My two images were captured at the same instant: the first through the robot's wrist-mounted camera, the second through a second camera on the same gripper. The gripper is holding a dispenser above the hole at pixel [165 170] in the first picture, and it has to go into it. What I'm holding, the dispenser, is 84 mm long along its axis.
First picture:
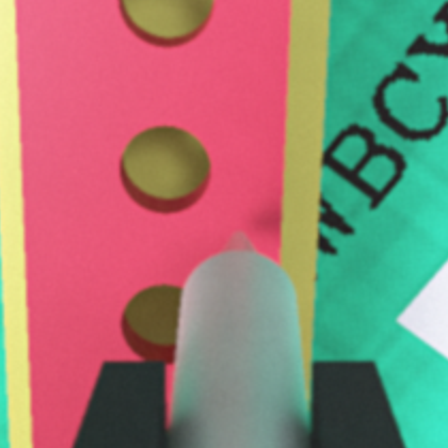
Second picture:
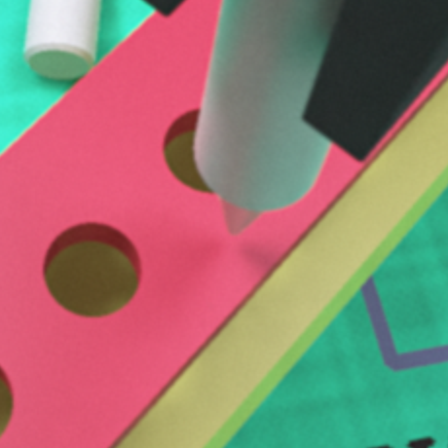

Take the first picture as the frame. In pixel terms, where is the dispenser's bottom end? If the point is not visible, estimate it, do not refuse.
(238, 238)
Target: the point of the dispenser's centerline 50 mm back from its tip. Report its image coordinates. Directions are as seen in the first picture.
(238, 412)
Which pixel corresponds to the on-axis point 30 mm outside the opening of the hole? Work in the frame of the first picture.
(154, 246)
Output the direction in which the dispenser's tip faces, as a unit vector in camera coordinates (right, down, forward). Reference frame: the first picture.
[0.00, -0.41, 0.91]
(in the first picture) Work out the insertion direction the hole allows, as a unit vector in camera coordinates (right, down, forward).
[-0.01, -0.40, 0.92]
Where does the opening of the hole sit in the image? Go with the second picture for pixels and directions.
(209, 149)
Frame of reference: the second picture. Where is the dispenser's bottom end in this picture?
(234, 228)
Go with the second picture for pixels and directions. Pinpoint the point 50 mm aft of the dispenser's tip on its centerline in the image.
(296, 21)
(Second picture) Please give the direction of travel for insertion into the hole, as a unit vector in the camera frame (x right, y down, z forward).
[0.00, 0.52, 0.86]
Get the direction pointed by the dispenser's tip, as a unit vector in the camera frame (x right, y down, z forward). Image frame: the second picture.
[0.01, 0.52, 0.86]
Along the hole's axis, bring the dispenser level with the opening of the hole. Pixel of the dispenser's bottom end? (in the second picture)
(230, 240)
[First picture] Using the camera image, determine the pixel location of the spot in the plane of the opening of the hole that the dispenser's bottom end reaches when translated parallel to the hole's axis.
(238, 227)
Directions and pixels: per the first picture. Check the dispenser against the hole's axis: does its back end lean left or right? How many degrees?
left, 1°
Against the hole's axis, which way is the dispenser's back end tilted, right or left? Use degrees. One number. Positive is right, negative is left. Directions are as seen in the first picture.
-1
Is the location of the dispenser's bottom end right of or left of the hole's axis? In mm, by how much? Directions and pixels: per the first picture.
right, 10 mm
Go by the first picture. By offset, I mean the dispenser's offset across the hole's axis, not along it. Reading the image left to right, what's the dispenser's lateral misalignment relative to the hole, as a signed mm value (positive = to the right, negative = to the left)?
+10 mm
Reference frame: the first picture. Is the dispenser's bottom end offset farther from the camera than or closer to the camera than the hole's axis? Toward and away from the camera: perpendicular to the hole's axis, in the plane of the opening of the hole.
farther
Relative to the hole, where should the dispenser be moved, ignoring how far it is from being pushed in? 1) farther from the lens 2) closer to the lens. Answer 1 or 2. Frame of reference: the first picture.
2
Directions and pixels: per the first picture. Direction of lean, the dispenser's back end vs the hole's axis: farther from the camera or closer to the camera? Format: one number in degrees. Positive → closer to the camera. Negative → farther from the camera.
-1
